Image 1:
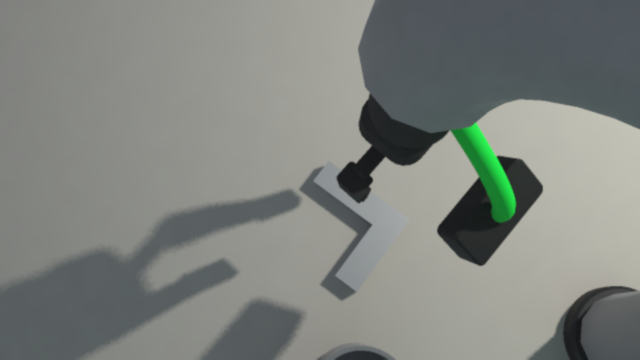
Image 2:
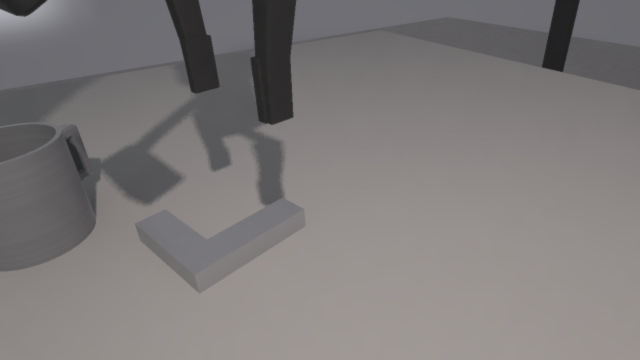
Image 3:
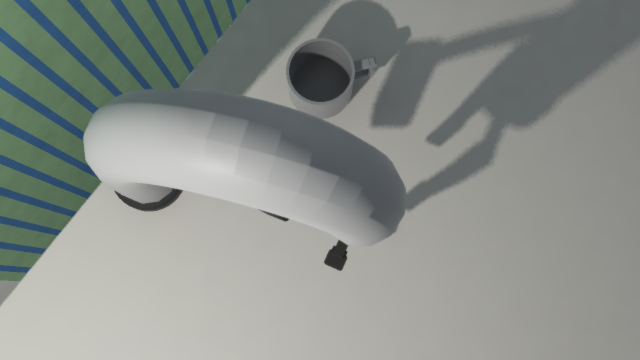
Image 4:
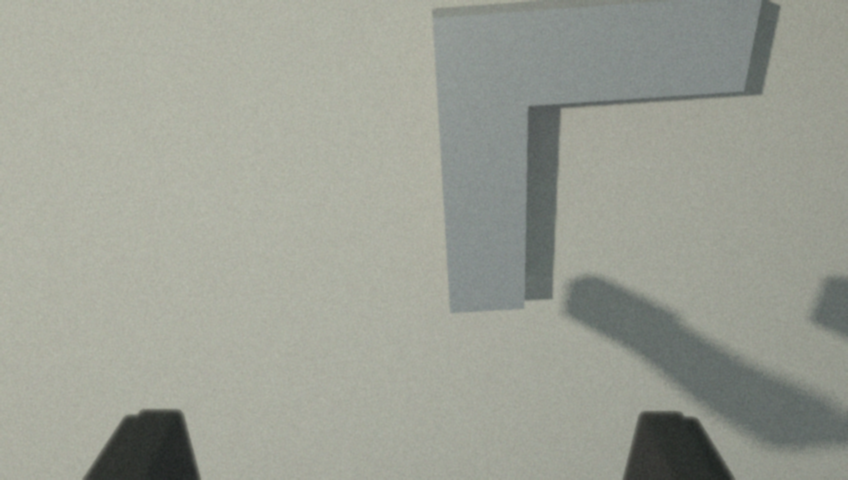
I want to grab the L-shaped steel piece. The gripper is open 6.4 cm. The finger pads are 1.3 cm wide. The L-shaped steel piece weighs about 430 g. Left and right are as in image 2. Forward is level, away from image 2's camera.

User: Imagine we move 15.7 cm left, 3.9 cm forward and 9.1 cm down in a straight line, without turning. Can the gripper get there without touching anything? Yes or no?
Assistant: No
